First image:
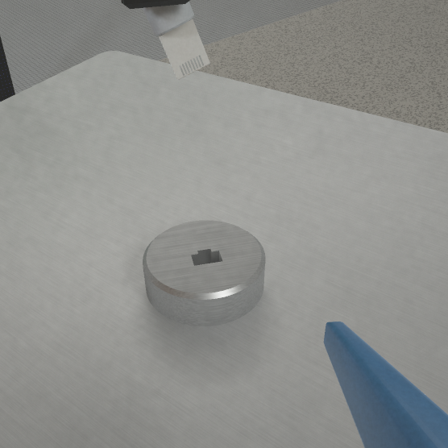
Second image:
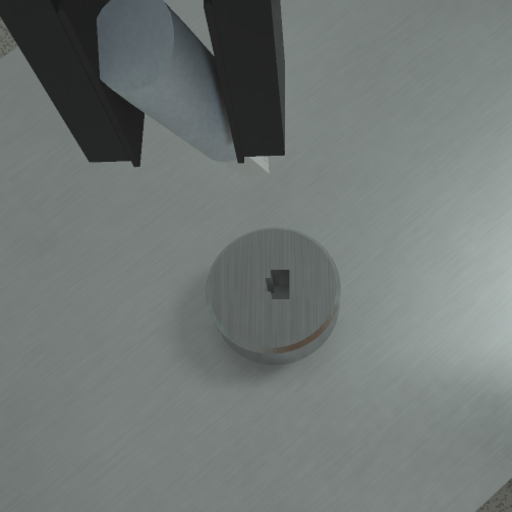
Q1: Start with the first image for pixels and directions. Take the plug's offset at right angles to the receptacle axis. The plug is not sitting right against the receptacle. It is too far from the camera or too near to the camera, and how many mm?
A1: Too near to the camera, by 0.6 mm.
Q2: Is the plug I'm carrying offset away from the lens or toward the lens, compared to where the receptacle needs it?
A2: It's offset toward the lens.
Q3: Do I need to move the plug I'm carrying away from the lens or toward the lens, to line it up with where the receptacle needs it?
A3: I need to move it away from the lens.
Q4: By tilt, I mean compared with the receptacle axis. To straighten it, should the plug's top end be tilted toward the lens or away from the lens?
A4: Toward the lens, 12 degrees.
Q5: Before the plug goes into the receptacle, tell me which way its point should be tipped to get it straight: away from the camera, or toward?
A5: Away
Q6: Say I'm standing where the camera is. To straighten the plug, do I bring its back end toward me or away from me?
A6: Toward
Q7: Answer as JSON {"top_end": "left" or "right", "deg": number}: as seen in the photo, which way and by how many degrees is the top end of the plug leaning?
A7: {"top_end": "left", "deg": 21}
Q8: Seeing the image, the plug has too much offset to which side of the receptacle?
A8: The left
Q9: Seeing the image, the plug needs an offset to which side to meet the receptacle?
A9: The right
